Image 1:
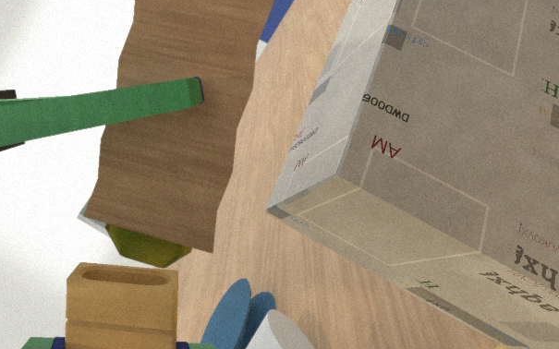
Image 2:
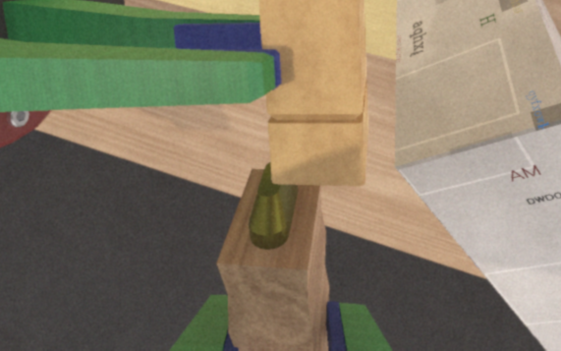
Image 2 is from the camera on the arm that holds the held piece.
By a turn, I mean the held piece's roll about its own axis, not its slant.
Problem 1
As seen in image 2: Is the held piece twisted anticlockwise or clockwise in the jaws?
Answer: clockwise
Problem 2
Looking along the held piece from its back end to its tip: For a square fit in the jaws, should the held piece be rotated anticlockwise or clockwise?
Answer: clockwise
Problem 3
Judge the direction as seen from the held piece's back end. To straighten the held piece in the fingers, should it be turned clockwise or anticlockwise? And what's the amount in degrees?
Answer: 7° clockwise
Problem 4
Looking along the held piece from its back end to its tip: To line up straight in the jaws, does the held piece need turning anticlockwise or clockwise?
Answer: clockwise
